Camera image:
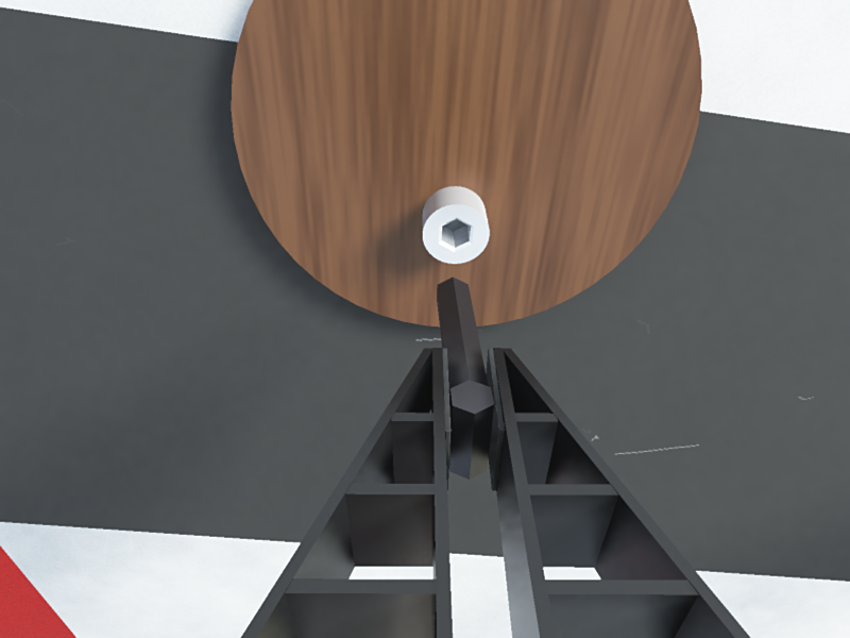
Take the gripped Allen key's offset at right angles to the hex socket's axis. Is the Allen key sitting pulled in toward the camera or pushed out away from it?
Pushed out away from the camera, 1.7 mm.

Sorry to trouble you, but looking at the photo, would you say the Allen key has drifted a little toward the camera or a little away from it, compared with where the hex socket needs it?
away

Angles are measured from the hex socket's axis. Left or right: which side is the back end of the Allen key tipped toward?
Right

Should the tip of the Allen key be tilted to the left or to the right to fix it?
The tip should be tilted to the right.

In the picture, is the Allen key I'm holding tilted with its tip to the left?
Yes

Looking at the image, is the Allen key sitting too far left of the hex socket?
Yes
